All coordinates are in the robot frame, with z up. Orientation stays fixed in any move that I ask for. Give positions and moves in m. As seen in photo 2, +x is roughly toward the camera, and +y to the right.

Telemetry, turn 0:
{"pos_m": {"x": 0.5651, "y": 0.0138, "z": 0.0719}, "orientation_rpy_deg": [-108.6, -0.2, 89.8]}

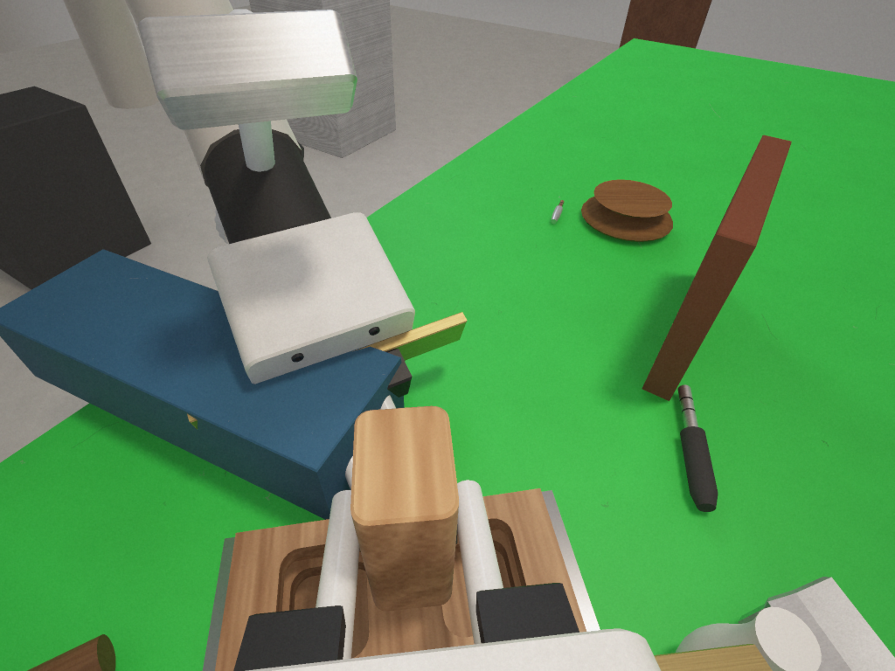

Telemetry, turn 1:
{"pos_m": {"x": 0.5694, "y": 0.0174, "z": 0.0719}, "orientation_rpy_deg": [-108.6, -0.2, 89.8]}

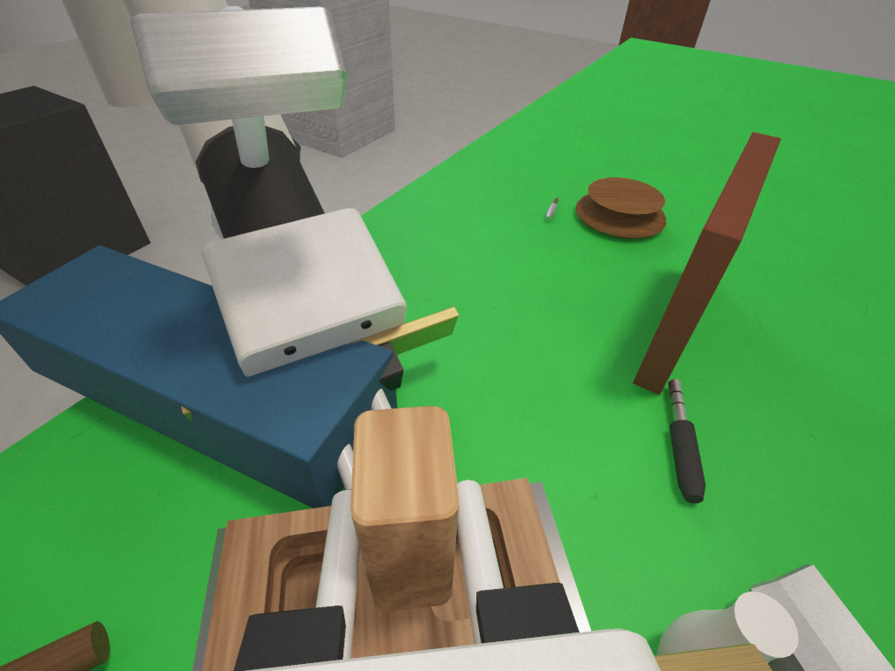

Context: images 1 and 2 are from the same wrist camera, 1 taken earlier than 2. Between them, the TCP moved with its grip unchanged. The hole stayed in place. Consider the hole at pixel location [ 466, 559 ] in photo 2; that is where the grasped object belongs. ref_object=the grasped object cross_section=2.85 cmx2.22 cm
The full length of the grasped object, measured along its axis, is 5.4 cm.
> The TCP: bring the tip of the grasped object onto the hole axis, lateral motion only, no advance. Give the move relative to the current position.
{"x": -0.0001, "y": 0.0172, "z": 0.0000}
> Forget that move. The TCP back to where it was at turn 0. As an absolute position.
{"x": 0.5651, "y": 0.0138, "z": 0.0719}
